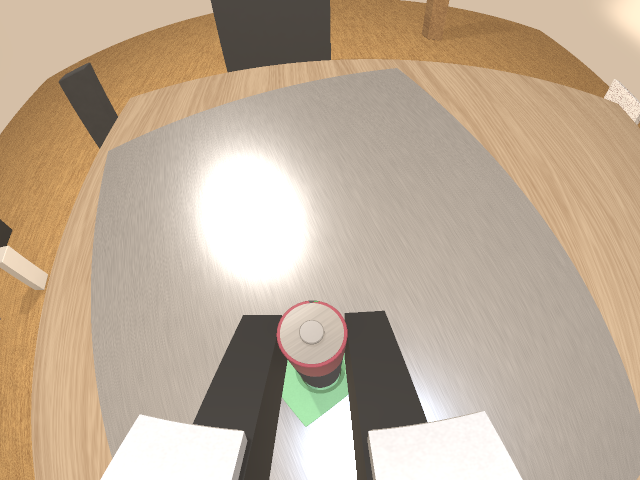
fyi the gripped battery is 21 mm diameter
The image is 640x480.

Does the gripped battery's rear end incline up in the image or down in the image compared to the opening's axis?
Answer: Up

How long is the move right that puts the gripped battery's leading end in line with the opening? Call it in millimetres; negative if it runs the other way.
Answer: 0.0
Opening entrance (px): (320, 369)
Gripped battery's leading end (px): (320, 368)
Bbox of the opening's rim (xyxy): [299, 349, 341, 389]
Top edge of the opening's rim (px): (320, 349)
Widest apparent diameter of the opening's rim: 42 px
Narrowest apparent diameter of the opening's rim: 40 px
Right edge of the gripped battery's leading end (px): (340, 368)
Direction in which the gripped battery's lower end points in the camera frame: [0.04, 0.56, 0.83]
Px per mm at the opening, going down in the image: 1.8
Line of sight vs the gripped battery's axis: 8.9°

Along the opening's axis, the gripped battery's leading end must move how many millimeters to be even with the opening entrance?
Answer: Hard to tell when looking along the axis: probably 0 to 15 mm. A look from the side would help.
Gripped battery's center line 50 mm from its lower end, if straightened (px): (316, 355)
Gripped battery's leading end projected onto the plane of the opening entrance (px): (320, 368)
